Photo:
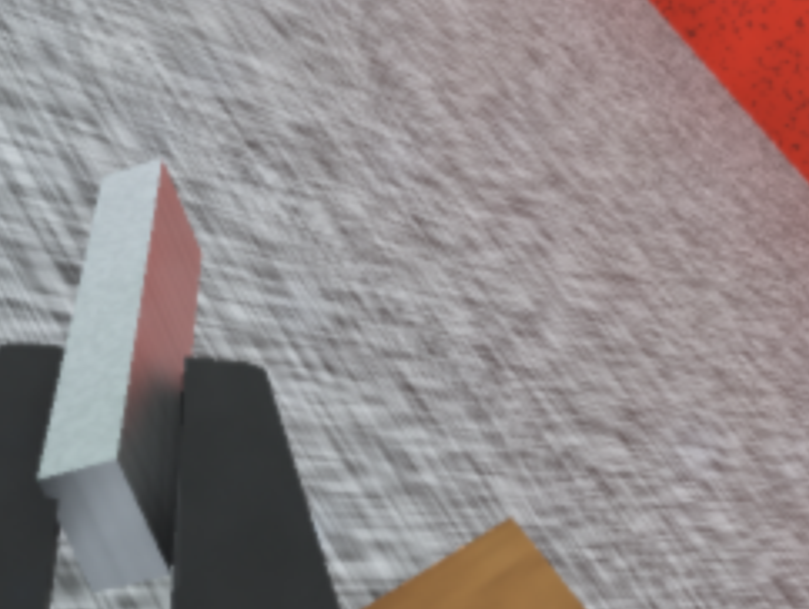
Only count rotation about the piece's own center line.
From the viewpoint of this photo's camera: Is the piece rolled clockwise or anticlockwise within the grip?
anticlockwise

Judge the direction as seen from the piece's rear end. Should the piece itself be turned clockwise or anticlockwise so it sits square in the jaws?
clockwise

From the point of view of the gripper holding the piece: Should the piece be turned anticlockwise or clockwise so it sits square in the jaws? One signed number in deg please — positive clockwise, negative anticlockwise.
25

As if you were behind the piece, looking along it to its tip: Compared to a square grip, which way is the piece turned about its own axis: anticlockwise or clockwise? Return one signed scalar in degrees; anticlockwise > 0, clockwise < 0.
25
